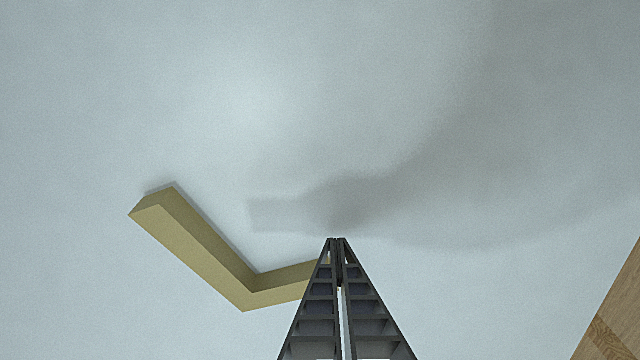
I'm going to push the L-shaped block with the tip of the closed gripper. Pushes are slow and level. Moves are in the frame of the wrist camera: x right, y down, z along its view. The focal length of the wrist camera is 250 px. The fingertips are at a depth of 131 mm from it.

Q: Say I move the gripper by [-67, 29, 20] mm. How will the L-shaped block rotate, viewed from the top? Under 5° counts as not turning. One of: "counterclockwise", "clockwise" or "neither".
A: clockwise
